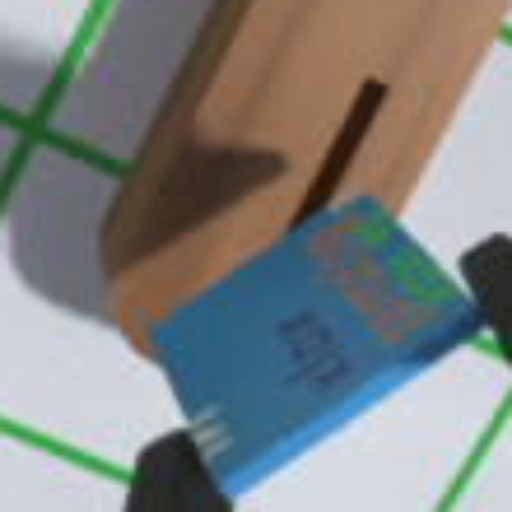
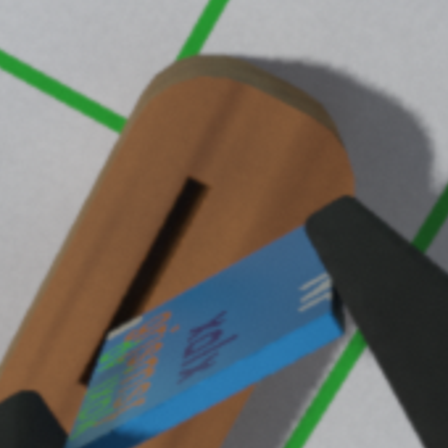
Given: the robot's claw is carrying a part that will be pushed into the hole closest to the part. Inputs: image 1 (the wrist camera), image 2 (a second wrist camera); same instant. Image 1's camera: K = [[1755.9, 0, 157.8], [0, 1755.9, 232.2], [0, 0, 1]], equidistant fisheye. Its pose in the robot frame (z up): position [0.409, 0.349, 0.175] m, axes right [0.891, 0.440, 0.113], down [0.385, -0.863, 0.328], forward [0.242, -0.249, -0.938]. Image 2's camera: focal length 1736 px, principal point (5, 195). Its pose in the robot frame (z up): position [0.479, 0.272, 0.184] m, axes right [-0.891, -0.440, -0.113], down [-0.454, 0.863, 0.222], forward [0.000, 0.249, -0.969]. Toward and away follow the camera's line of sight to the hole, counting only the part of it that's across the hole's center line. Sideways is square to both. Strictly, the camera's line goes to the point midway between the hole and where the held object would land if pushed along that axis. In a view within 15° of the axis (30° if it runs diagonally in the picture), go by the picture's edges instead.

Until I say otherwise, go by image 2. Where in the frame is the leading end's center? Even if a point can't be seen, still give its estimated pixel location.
(223, 281)
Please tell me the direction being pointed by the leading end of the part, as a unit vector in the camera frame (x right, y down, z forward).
[0.18, -0.23, 0.96]
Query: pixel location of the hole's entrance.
(143, 286)
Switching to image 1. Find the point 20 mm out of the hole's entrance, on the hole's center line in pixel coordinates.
(366, 263)
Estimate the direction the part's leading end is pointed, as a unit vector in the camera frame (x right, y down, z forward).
[-0.18, -0.32, 0.93]
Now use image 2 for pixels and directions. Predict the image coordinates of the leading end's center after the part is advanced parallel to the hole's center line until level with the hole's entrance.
(222, 255)
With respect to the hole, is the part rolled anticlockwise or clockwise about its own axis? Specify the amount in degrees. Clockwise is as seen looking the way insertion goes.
31 degrees clockwise
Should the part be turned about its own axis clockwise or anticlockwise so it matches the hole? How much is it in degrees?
31 degrees anticlockwise
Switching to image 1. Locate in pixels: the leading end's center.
(257, 265)
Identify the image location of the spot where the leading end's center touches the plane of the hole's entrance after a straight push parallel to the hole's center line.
(240, 230)
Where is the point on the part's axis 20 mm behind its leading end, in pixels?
(313, 346)
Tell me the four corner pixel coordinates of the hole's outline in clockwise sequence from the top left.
(367, 77), (389, 87), (274, 304), (252, 295)
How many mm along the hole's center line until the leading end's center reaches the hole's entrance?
10 mm
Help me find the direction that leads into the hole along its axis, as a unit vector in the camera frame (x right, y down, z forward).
[-0.11, -0.33, 0.94]
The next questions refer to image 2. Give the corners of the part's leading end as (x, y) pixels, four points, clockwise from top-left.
(109, 333), (330, 209), (341, 228), (121, 351)
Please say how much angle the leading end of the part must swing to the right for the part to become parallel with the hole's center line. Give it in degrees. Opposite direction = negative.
-4
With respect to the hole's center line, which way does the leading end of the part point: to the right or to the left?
Right
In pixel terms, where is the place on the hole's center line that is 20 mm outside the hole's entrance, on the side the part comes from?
(135, 348)
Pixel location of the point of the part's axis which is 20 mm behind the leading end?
(209, 348)
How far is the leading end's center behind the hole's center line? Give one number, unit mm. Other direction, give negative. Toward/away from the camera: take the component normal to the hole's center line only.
-4
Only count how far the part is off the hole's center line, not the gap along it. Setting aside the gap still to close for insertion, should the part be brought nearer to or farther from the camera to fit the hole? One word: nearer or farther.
farther
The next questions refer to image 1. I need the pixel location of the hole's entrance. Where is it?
(320, 192)
